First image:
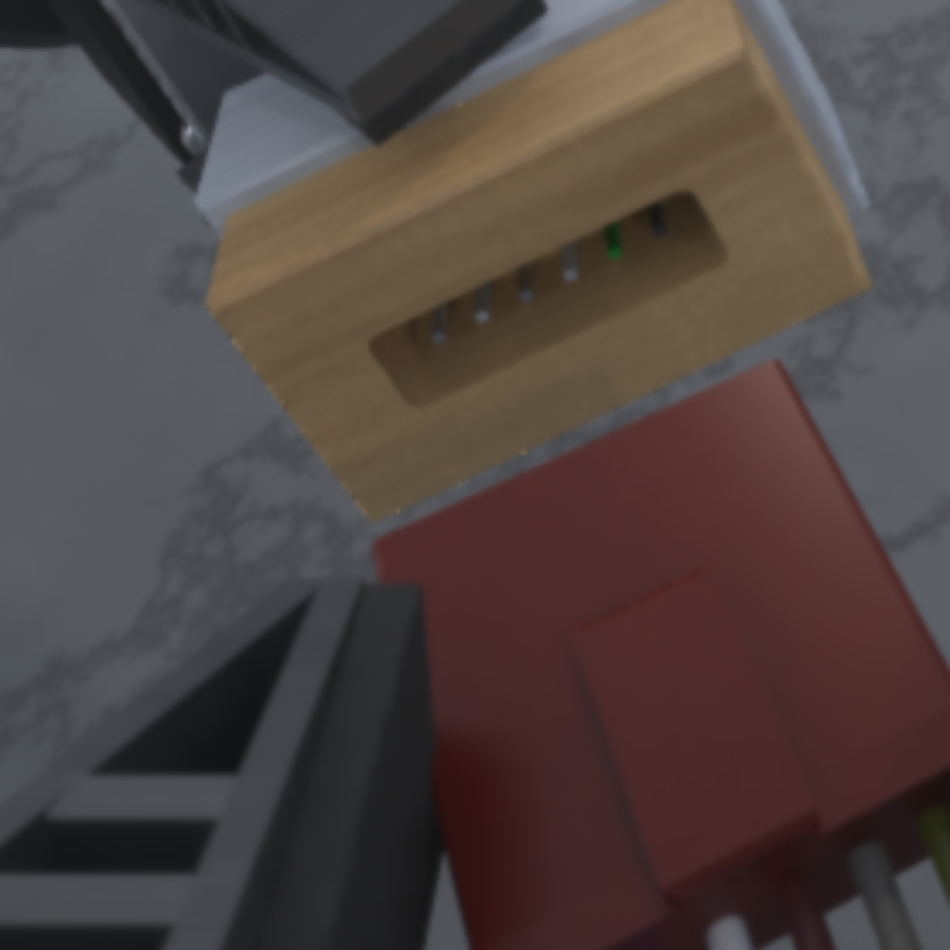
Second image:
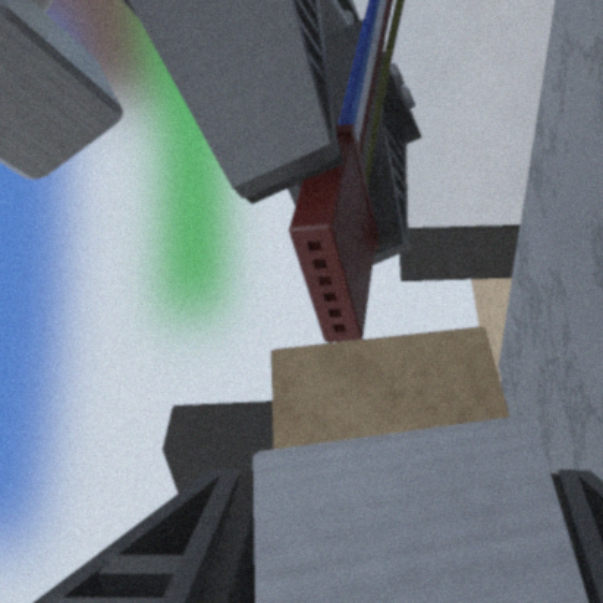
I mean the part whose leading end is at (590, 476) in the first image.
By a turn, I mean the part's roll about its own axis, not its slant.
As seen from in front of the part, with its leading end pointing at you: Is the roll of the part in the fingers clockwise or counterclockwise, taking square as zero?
Clockwise
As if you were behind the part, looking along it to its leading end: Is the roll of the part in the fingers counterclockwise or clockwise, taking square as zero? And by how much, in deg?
9° counterclockwise
